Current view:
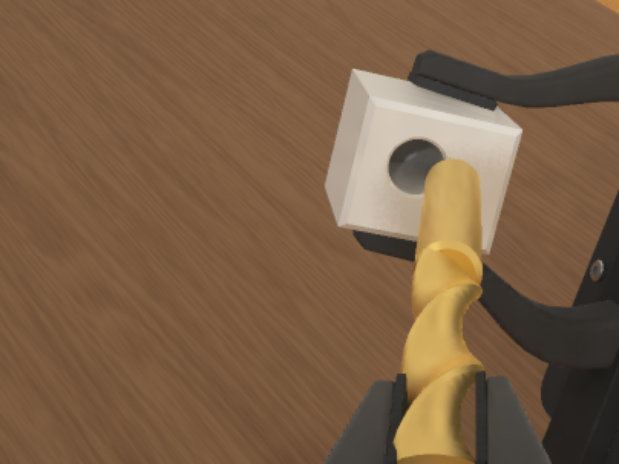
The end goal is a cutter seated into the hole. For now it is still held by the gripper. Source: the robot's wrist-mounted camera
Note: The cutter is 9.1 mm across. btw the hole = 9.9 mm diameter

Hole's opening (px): x=417, y=167
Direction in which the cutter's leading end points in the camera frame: [-0.03, -0.31, 0.95]
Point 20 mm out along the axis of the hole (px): x=437, y=199
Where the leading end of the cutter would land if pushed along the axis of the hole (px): x=439, y=165
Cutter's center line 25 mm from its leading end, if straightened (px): x=484, y=229
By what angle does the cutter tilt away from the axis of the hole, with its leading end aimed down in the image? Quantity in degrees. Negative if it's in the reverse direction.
-1
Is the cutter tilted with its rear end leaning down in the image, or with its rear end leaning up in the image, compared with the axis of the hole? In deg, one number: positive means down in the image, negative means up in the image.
1
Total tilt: 12 degrees
